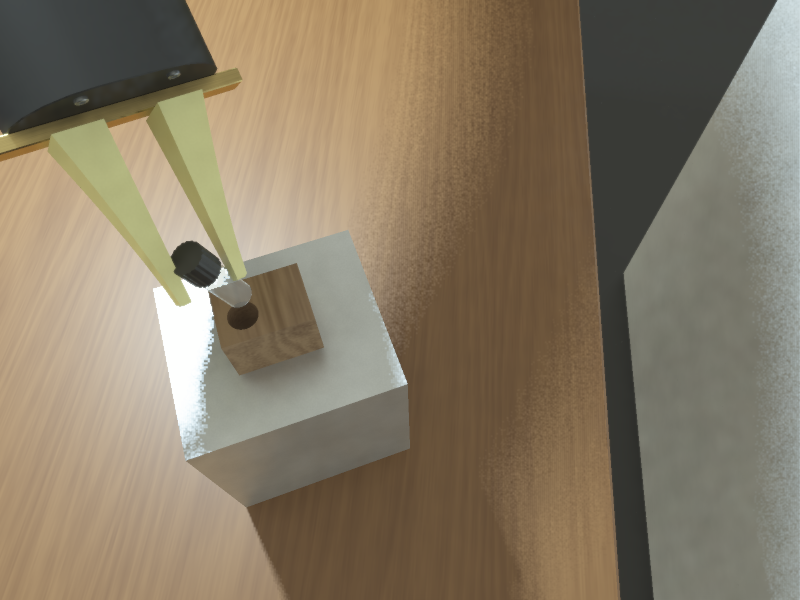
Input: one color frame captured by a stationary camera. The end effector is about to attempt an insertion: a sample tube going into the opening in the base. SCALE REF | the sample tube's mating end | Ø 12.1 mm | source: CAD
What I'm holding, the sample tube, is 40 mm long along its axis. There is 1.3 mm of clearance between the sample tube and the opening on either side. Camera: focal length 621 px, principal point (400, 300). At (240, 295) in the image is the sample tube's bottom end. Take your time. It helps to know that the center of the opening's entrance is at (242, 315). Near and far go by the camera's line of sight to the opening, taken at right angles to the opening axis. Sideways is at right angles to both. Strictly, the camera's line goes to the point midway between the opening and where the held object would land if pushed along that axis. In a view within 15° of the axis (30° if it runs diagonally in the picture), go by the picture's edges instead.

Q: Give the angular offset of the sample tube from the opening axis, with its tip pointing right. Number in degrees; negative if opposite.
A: 18
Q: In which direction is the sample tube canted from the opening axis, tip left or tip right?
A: right
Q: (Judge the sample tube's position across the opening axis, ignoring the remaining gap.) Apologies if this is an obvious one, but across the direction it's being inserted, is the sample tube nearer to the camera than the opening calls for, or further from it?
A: further
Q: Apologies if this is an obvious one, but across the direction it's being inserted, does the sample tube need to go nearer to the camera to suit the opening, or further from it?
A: nearer
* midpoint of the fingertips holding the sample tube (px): (213, 291)
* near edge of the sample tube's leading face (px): (245, 304)
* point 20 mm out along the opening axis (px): (231, 294)
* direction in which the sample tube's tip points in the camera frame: [0.32, 0.37, 0.87]
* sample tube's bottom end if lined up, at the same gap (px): (236, 303)
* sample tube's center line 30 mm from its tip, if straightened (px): (222, 259)
